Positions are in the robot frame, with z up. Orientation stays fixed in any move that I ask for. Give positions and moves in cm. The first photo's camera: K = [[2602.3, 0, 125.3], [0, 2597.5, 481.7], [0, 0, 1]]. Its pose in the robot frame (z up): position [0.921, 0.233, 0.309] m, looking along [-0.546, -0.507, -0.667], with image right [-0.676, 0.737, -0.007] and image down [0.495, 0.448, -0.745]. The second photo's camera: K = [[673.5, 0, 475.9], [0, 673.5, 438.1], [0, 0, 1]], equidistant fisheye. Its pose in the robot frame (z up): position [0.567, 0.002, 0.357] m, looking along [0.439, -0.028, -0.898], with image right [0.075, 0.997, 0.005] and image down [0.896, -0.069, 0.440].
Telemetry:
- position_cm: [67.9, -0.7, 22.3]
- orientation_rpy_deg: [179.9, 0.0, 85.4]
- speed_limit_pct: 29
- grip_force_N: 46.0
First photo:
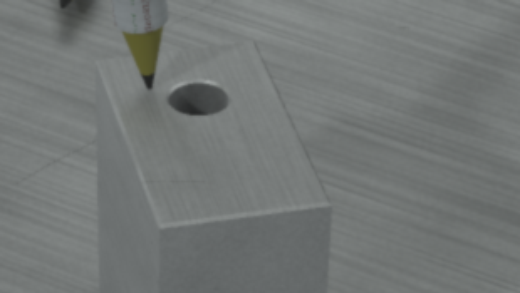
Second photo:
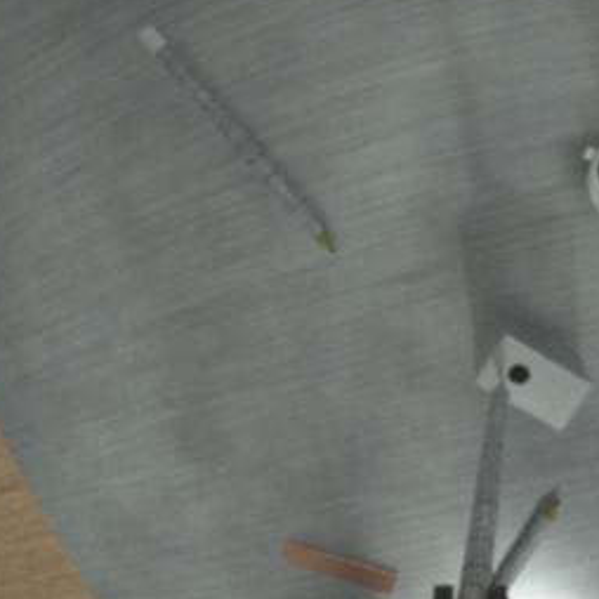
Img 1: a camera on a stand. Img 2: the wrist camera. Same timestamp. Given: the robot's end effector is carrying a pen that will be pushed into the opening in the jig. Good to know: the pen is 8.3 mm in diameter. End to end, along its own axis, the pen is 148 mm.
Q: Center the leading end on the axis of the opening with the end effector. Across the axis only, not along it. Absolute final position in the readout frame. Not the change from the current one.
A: [67.6, 0.0, 22.3]

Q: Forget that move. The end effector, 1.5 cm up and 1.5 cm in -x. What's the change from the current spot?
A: [-1.5, 0.0, 1.5]
